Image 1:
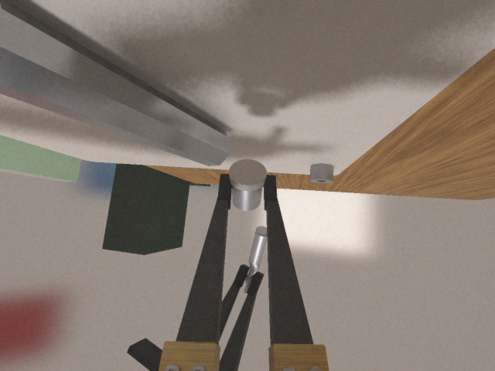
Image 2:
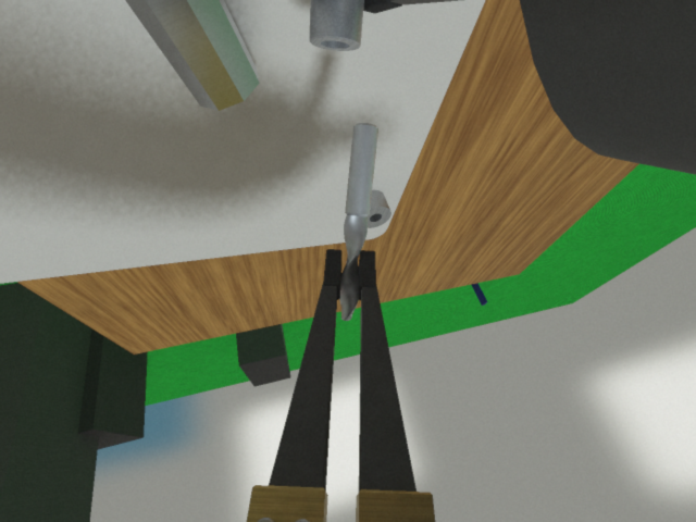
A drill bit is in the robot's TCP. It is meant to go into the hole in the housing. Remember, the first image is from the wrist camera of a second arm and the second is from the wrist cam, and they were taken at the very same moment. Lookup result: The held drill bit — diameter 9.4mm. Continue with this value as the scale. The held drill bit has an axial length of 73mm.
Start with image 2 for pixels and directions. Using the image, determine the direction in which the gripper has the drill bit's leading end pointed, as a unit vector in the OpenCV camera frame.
[0.10, -0.98, -0.15]
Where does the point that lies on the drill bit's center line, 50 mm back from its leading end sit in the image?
(352, 259)
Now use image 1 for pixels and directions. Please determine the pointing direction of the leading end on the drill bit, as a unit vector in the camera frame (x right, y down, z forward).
[0.14, -0.80, -0.59]
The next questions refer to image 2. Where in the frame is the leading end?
(366, 125)
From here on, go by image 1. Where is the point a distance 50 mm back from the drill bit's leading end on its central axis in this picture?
(251, 273)
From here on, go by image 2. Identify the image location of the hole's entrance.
(335, 44)
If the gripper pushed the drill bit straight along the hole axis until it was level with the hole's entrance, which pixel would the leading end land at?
(373, 48)
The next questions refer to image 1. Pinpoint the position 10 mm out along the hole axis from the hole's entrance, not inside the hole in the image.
(246, 209)
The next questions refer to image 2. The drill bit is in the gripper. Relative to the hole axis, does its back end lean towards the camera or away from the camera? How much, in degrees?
towards, 12°
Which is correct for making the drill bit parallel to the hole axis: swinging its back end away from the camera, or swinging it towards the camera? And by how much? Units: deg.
away, 12°
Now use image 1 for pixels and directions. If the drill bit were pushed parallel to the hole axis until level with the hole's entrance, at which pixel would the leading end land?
(266, 207)
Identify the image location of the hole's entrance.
(246, 200)
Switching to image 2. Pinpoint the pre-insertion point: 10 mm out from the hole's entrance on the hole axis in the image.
(333, 78)
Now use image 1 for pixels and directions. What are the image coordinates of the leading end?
(263, 230)
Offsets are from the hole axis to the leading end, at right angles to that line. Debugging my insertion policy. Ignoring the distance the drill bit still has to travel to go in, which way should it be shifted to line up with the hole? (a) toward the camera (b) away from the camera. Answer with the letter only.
b
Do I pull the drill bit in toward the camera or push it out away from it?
Push it out away from the camera, 5 mm.
